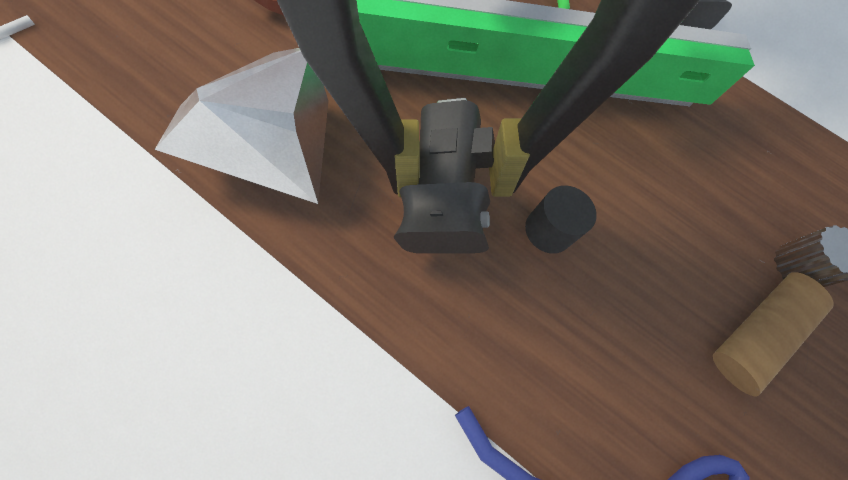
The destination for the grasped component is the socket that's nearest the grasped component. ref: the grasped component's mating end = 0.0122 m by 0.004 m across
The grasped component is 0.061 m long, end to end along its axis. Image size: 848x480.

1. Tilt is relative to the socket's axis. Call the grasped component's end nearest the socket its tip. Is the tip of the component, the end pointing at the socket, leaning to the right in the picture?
Yes
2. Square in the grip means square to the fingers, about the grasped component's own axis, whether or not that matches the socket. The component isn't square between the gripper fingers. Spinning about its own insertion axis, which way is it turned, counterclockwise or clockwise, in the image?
counterclockwise
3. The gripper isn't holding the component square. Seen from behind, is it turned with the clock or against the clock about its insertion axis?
It's turned against the clock.
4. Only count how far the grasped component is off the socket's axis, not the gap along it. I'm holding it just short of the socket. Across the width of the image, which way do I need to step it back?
To the right.
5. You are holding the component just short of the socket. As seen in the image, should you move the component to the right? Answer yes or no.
Yes
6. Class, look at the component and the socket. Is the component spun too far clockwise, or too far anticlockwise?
anticlockwise
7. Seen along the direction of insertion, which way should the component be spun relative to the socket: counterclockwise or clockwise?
It should be spun clockwise.
